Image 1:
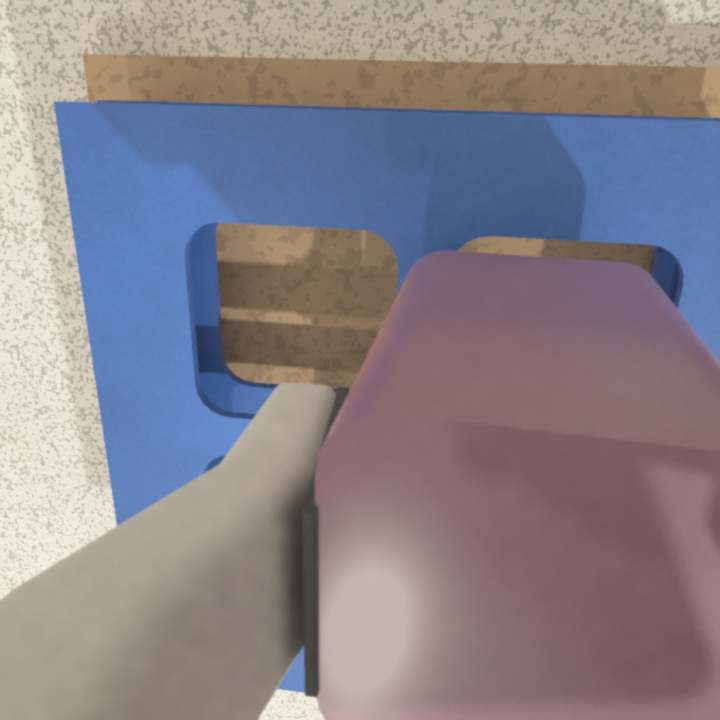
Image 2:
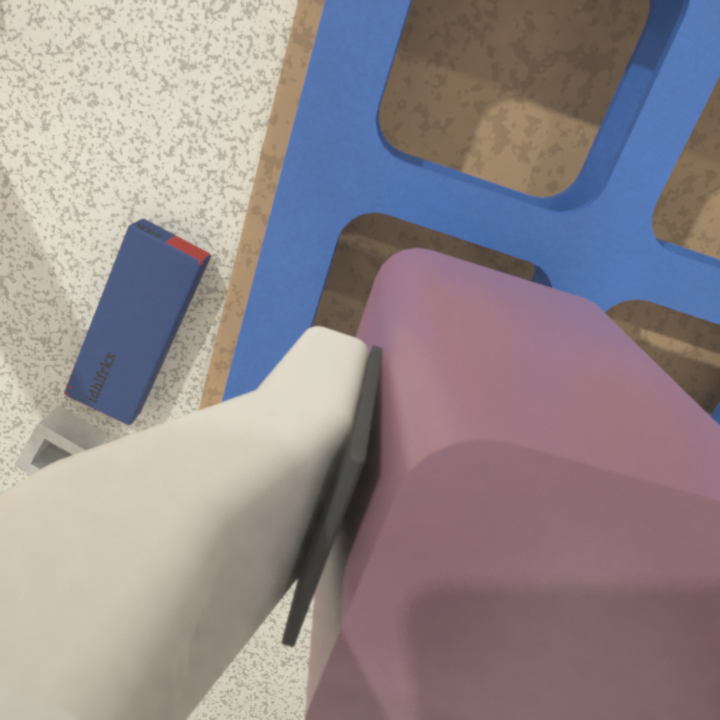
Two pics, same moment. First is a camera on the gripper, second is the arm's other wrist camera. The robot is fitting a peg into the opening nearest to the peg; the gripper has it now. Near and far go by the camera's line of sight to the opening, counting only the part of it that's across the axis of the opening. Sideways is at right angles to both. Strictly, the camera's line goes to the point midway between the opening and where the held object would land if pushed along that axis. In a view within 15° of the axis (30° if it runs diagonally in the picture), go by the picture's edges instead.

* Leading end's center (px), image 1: [518, 372]
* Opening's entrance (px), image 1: [552, 348]
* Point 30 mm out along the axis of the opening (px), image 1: [581, 423]
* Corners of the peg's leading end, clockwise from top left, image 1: [406, 247], [669, 265], [621, 488], [395, 459]
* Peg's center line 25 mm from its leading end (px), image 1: [522, 445]
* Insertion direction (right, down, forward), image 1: [0.13, -0.38, 0.91]
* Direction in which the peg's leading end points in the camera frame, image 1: [0.20, -0.38, 0.90]
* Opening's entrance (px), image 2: [419, 339]
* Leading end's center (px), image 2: [462, 382]
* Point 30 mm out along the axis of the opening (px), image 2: [425, 412]
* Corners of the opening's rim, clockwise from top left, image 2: [348, 201], [565, 273], [480, 457], [288, 398]
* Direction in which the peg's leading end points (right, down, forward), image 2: [-0.01, -0.41, 0.91]
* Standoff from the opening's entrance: 13 mm
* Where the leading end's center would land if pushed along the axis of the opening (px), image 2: [456, 352]
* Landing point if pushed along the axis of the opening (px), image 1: [511, 344]

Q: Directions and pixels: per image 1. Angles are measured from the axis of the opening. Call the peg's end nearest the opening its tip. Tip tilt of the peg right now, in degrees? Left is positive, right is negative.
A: -4°

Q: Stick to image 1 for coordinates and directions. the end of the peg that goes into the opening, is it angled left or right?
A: right

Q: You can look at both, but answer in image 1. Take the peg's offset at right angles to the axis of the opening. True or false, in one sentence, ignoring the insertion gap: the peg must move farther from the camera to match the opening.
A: True, it must move farther from the camera.
